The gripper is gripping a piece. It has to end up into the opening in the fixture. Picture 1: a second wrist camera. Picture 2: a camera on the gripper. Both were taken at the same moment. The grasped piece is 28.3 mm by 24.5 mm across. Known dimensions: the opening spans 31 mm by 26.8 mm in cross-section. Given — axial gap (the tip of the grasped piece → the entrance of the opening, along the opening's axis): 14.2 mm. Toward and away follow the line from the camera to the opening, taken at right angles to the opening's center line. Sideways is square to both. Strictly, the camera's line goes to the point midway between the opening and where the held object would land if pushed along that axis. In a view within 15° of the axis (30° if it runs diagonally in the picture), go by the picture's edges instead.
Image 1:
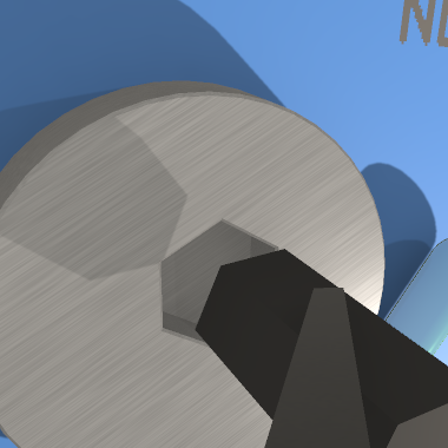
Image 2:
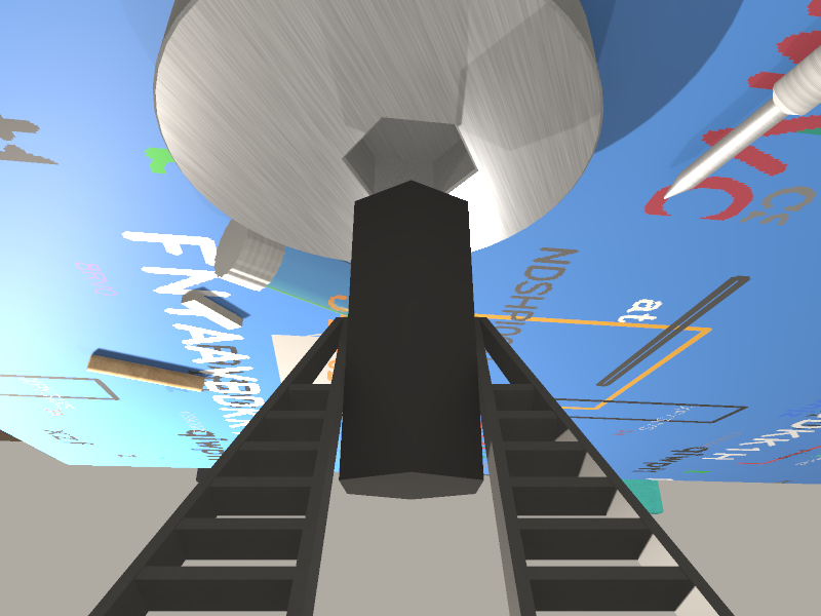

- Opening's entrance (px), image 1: (221, 288)
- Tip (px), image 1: (258, 310)
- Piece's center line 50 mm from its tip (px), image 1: (401, 442)
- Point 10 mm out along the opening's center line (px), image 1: (239, 306)
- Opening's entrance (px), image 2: (410, 164)
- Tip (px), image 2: (411, 220)
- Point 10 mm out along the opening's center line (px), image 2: (410, 199)
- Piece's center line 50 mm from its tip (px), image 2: (411, 441)
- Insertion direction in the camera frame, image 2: [0.00, -0.89, 0.46]
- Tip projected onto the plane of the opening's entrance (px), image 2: (411, 171)
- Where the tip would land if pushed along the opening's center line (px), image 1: (231, 285)
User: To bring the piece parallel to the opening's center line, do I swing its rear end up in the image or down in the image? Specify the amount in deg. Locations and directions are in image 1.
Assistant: 0.0°
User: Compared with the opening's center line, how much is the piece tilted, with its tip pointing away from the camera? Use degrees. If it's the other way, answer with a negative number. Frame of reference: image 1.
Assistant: 0.0
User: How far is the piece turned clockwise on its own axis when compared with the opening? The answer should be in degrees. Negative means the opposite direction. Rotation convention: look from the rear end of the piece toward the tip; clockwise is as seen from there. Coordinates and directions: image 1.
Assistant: 22.5
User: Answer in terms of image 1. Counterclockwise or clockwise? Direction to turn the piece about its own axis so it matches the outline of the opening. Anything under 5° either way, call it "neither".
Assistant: Counterclockwise
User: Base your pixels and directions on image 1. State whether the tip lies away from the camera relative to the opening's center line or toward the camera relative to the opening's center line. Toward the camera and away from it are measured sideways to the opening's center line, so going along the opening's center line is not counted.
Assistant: Away
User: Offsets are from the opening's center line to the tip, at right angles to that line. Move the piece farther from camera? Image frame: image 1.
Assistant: No
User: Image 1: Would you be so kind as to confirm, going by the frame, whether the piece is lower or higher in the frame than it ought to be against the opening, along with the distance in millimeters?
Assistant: Higher, 2 mm
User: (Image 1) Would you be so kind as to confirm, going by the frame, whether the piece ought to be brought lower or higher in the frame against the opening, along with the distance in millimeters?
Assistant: Lower, 2 mm
